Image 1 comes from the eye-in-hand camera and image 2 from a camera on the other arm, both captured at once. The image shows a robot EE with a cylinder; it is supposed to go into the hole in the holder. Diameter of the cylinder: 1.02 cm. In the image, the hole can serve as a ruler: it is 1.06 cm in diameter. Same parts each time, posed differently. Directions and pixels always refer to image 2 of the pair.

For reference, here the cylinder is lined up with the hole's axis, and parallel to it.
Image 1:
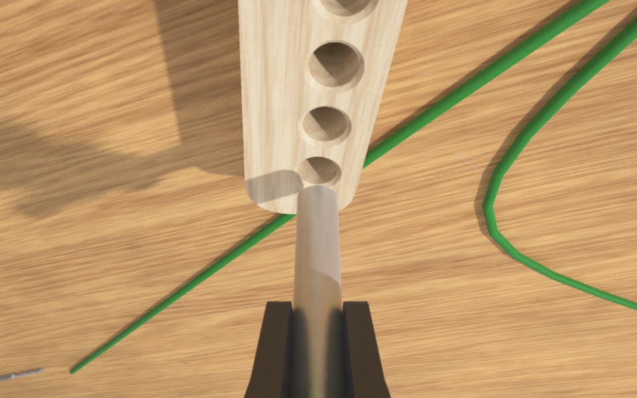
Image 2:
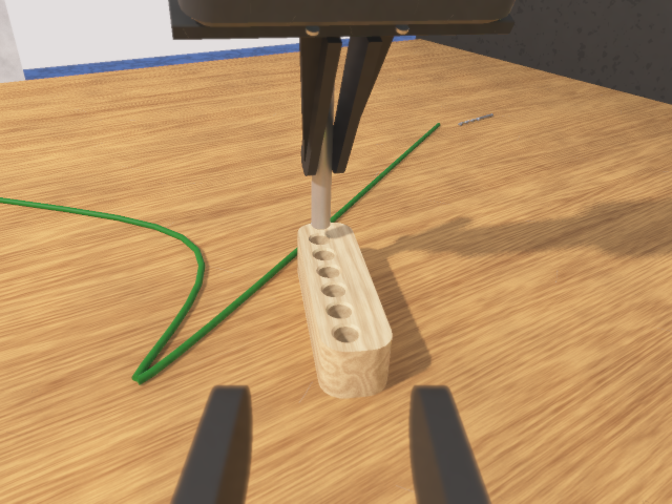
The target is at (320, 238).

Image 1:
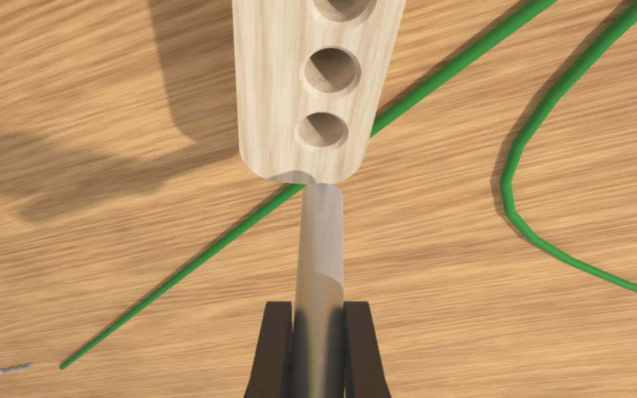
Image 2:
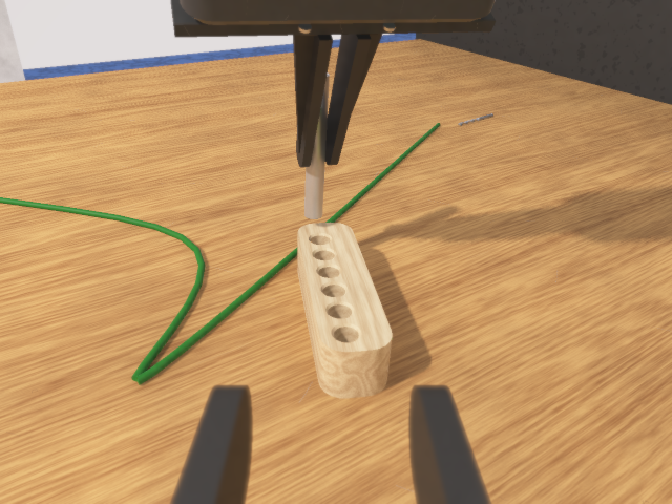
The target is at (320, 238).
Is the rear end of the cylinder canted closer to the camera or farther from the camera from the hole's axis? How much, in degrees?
2° farther

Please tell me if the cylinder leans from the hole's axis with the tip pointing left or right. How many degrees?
1° left

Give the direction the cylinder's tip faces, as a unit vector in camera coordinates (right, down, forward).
[-0.05, 0.87, 0.49]

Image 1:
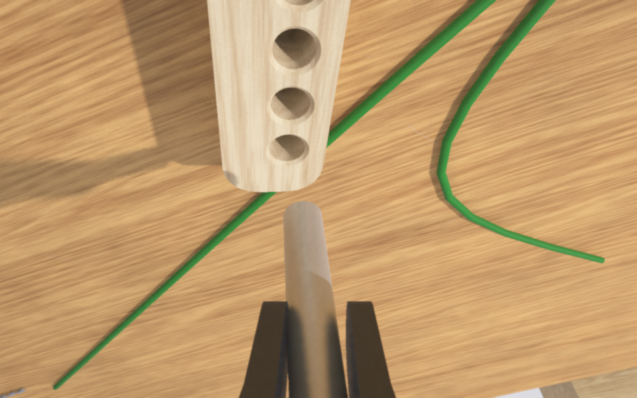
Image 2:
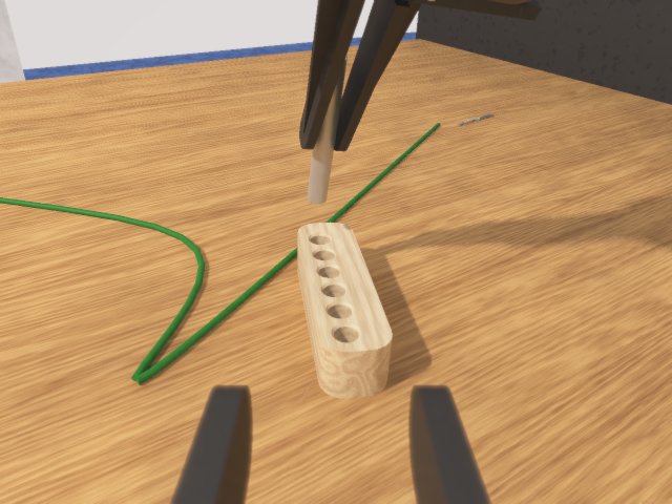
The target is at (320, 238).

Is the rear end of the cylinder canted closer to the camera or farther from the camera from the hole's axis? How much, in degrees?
11° closer

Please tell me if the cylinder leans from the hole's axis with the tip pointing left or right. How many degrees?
5° left

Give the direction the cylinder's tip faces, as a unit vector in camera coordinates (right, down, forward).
[-0.12, 0.73, 0.67]

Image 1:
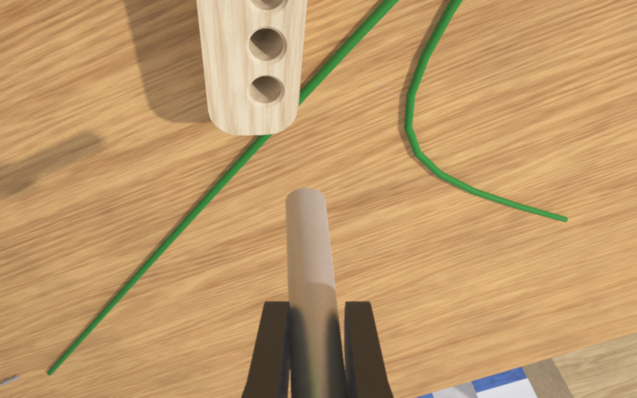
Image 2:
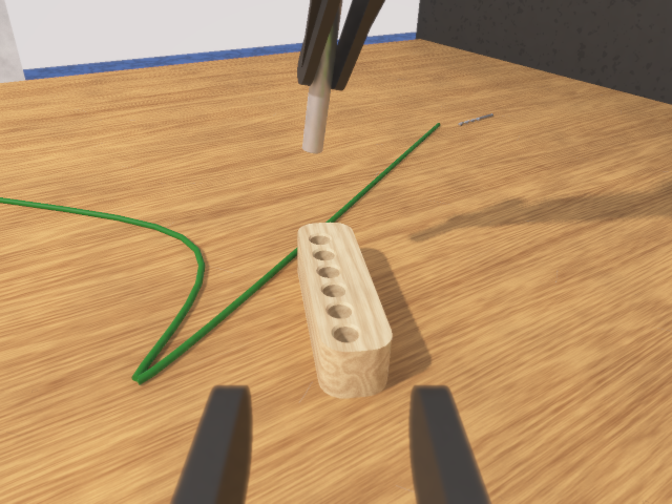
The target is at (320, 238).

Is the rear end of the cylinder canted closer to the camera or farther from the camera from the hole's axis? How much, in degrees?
2° farther

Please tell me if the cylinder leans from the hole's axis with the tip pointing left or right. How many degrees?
6° left

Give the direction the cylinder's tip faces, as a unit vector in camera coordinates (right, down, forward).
[-0.13, 0.86, 0.50]

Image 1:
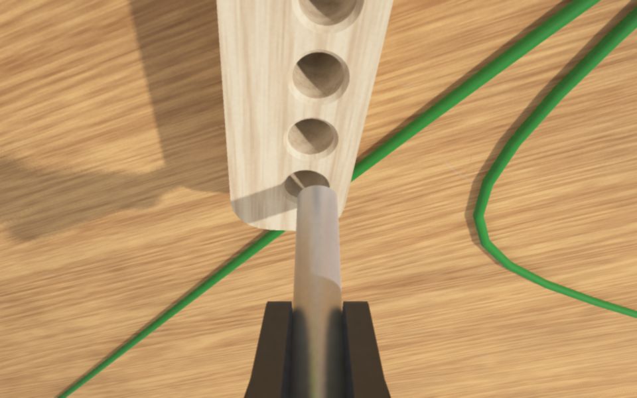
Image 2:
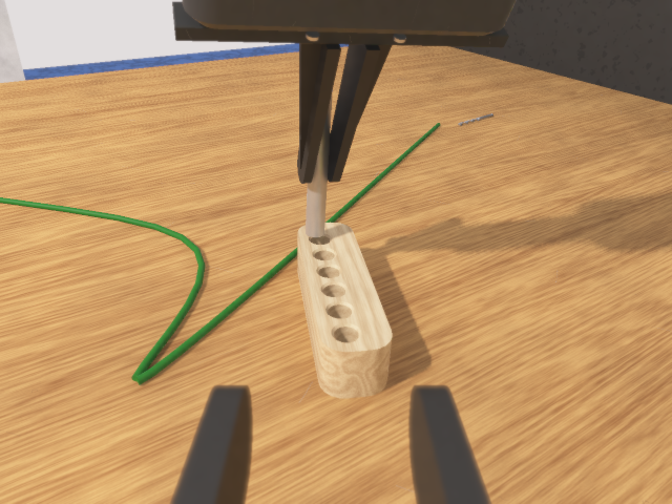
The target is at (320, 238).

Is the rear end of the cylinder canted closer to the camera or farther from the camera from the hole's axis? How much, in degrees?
3° farther

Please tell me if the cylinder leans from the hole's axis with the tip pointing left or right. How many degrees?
2° left

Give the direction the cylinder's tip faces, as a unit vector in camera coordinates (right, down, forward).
[-0.06, 0.87, 0.49]

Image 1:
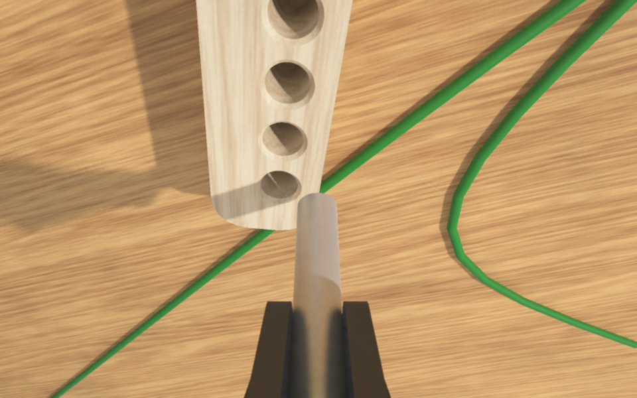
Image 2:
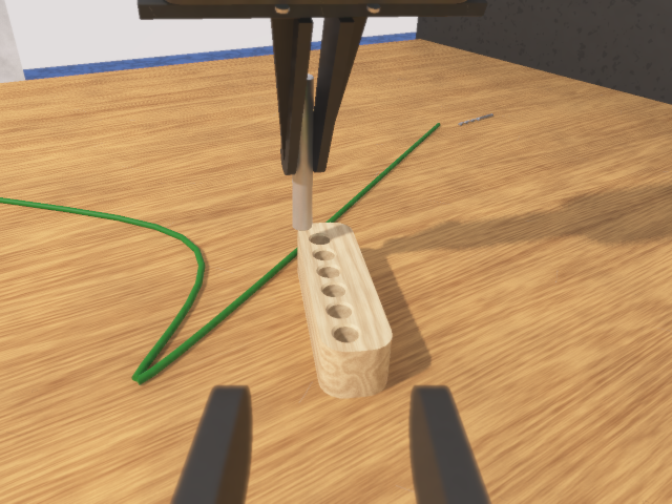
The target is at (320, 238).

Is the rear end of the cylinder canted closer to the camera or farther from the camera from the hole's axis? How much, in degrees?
0°

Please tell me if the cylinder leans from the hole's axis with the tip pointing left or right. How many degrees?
0°

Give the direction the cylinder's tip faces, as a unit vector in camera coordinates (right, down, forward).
[-0.03, 0.85, 0.53]
